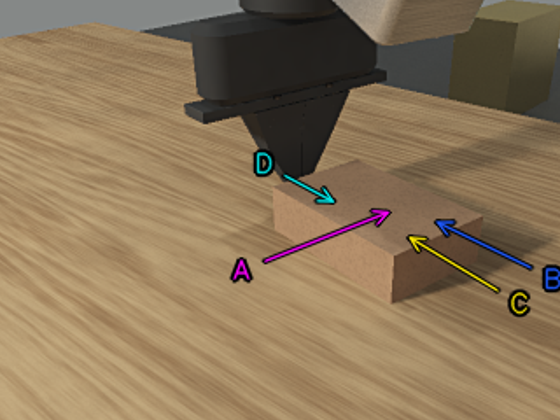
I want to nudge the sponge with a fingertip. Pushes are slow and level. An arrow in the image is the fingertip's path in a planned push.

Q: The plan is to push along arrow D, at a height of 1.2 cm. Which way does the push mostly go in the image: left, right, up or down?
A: right

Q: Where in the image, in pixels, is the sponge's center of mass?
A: (371, 223)

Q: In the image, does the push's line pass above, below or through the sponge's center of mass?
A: Through it

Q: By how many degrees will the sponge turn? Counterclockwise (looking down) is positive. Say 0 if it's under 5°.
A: 0
